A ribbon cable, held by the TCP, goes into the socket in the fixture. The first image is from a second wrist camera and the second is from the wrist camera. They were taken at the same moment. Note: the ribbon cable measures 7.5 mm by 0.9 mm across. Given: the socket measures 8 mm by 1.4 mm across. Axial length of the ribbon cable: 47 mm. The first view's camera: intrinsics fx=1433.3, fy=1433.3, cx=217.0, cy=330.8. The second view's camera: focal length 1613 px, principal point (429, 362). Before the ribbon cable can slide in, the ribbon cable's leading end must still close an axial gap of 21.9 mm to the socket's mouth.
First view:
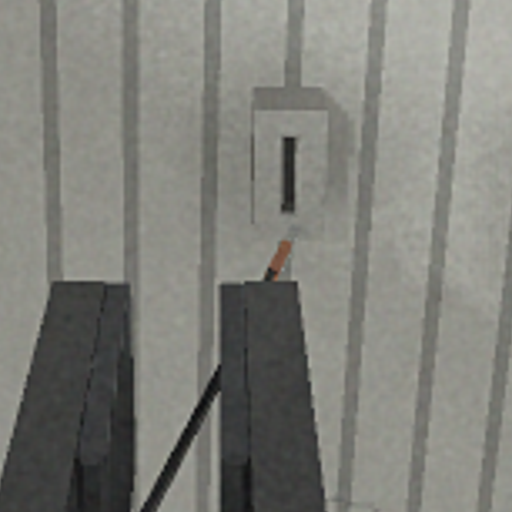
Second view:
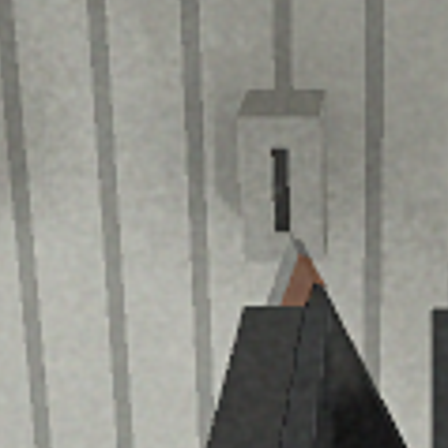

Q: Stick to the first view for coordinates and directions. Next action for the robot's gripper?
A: Tilt the ribbon cable's back end 14 degrees right, pivoting on its tip. Turn it 22 degrees counterclockwise, as seen from its back end. Shift the ribbon cable 1.7 mm right. Then guide it straight in.
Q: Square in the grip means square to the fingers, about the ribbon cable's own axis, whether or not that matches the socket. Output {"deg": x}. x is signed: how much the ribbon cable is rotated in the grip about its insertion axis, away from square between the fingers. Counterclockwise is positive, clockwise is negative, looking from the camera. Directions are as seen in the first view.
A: {"deg": -21}
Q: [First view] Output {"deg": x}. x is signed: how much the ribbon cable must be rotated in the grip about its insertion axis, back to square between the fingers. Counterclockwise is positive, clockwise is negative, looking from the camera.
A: {"deg": 21}
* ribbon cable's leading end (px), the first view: (280, 259)
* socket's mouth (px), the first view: (289, 176)
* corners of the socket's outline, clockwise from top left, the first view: (283, 138), (297, 138), (295, 213), (281, 213)
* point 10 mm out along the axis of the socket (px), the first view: (294, 211)
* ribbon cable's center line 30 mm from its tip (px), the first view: (193, 426)
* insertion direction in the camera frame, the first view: [0.00, -0.43, 0.90]
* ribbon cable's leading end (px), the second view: (279, 282)
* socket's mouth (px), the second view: (280, 191)
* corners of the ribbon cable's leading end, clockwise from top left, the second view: (290, 236), (301, 240), (269, 326), (258, 323)
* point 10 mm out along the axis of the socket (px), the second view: (271, 230)
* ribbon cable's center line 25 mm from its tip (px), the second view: (342, 418)
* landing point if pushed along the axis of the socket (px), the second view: (300, 190)
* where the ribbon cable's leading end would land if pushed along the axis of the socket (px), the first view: (272, 177)
